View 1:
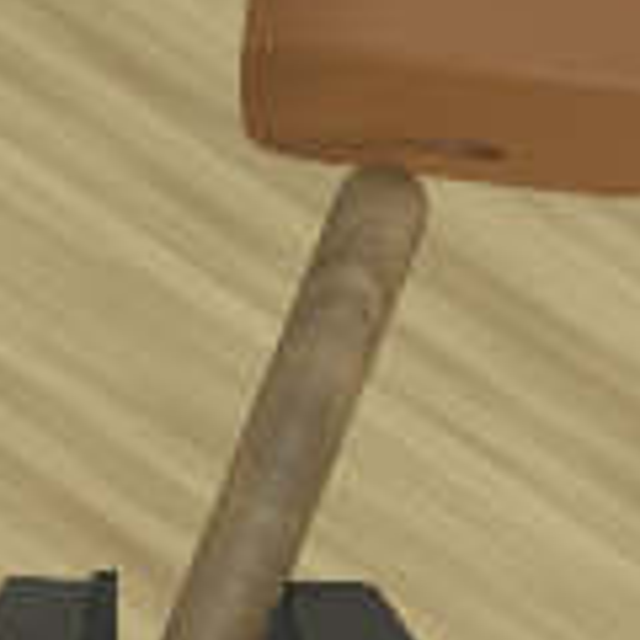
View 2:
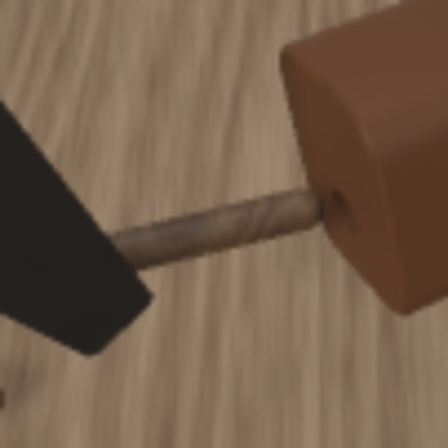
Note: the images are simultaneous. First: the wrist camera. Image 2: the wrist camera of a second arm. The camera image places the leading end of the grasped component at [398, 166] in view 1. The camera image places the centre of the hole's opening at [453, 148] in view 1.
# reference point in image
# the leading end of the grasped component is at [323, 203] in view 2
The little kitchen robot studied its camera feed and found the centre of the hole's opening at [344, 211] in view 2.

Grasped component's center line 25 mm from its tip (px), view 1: [236, 581]
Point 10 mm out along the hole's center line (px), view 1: [434, 323]
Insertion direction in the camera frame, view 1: [0.12, -0.99, 0.11]
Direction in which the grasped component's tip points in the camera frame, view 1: [0.37, -0.92, 0.10]
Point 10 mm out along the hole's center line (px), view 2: [270, 242]
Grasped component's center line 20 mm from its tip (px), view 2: [160, 243]
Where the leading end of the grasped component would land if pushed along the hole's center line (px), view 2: [333, 199]
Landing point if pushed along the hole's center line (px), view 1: [401, 142]

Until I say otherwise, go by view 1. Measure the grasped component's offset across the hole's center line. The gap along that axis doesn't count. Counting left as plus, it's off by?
3.0 mm

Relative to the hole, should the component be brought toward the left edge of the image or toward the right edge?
It should be brought toward the right edge.

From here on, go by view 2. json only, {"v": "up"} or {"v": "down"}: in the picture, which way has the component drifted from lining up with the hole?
{"v": "up"}

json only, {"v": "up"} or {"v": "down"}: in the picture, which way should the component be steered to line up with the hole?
{"v": "down"}
